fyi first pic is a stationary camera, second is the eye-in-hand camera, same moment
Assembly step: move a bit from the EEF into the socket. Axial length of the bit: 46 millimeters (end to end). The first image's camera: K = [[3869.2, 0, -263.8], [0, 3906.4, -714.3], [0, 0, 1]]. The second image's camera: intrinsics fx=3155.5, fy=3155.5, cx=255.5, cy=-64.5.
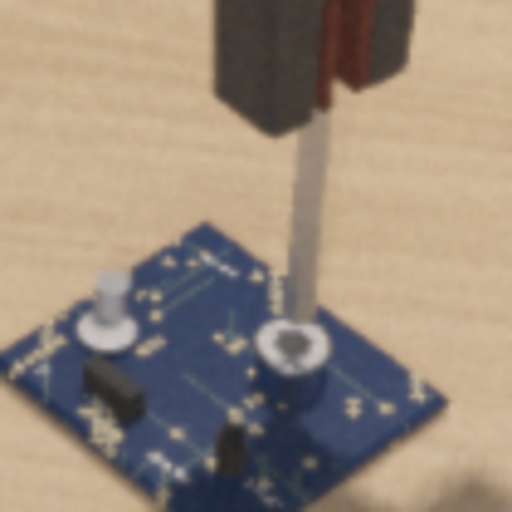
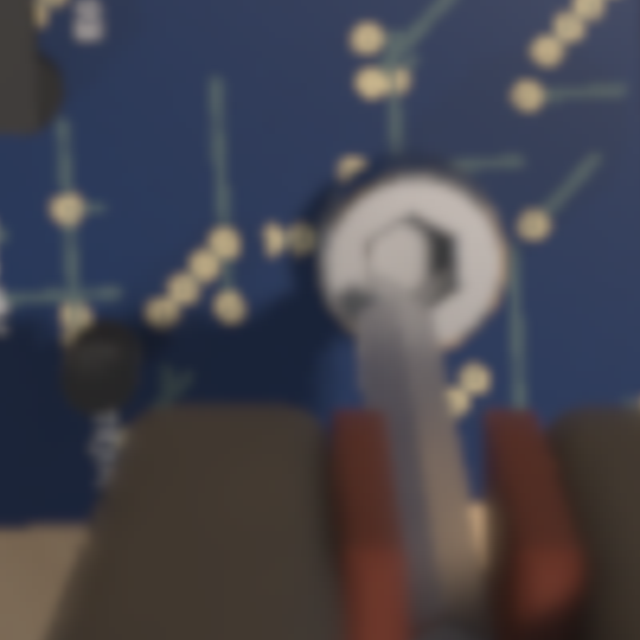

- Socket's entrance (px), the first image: (293, 343)
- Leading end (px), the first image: (299, 317)
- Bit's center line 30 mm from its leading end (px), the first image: (314, 131)
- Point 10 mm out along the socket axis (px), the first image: (298, 283)
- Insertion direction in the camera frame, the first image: [0.01, 0.88, 0.48]
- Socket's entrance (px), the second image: (414, 265)
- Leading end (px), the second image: (395, 331)
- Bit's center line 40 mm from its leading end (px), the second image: (436, 614)
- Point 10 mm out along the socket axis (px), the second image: (423, 314)
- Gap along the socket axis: 6 mm
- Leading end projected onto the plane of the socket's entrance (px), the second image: (390, 299)
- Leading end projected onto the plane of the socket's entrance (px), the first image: (296, 355)
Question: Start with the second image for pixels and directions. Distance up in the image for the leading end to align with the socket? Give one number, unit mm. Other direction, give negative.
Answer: 2
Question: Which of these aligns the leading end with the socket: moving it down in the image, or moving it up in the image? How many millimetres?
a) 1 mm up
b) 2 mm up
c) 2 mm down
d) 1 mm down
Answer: b
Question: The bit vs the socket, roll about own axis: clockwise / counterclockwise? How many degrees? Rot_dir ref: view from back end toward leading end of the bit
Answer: Clockwise, 3 degrees
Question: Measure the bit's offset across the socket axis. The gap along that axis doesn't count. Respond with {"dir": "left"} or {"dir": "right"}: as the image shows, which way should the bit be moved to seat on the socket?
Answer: {"dir": "right"}
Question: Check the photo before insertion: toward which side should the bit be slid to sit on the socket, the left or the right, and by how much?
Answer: The right, 1 mm
